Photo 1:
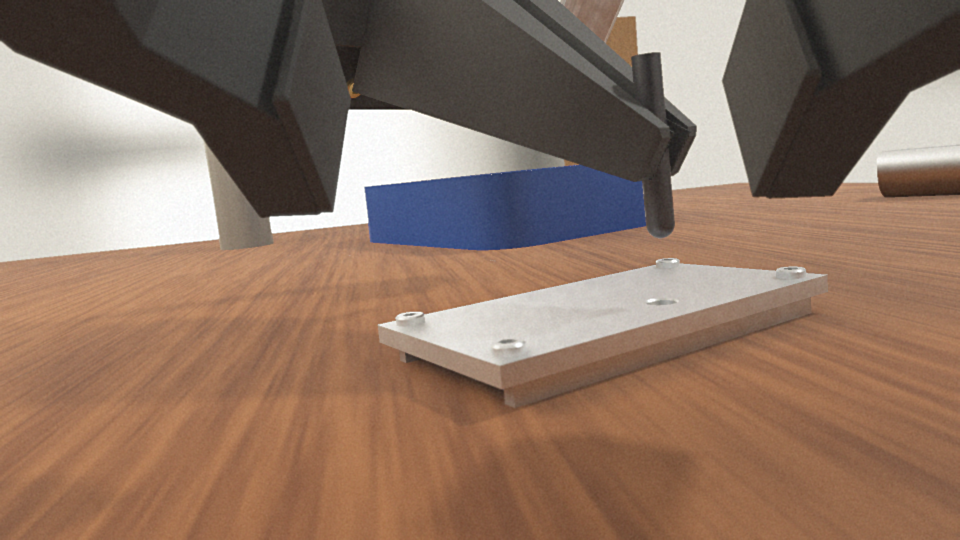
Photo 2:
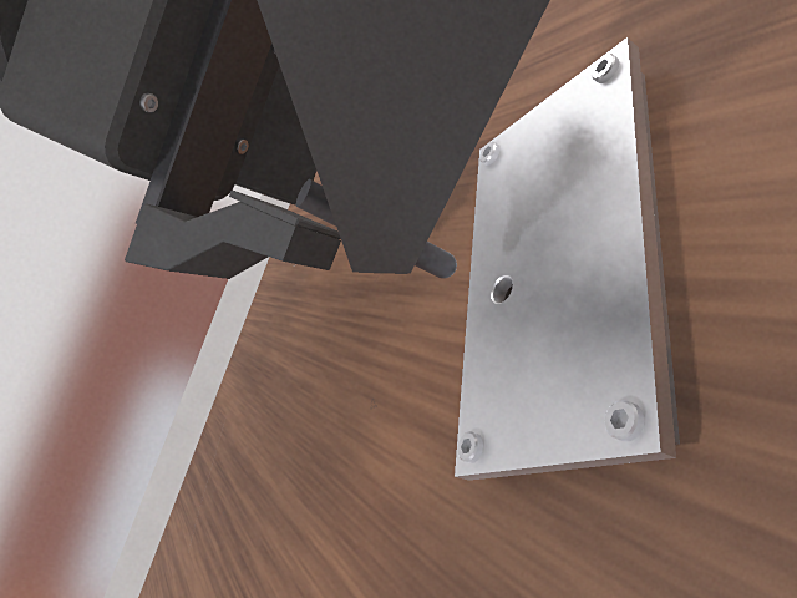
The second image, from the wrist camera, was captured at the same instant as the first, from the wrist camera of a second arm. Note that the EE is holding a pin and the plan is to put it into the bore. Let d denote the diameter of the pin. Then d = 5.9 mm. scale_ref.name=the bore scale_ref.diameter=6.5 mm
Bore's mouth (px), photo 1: (661, 301)
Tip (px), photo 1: (661, 237)
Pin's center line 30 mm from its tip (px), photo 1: (649, 92)
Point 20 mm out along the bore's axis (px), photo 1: (655, 208)
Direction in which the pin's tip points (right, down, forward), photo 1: [0.12, 0.98, 0.15]
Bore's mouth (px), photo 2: (501, 289)
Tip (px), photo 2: (453, 270)
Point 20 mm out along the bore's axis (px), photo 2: (433, 256)
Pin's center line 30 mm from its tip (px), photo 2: (336, 210)
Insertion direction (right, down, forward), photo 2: [0.82, 0.35, 0.46]
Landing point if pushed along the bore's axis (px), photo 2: (499, 292)
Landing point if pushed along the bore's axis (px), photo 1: (665, 301)
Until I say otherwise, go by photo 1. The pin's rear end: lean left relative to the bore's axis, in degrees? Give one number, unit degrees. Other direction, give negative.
1
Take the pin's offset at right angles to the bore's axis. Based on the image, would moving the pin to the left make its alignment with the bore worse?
No
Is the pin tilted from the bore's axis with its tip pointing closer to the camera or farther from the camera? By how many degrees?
Farther, 1 degree
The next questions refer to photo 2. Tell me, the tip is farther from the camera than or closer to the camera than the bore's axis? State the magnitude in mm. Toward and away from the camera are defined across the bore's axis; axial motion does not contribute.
Farther, 0.4 mm
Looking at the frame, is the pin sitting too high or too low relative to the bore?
Too low
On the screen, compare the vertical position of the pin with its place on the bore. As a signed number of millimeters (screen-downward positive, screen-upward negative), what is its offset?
+0.8 mm
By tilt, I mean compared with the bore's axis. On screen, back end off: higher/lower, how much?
Higher, 2°
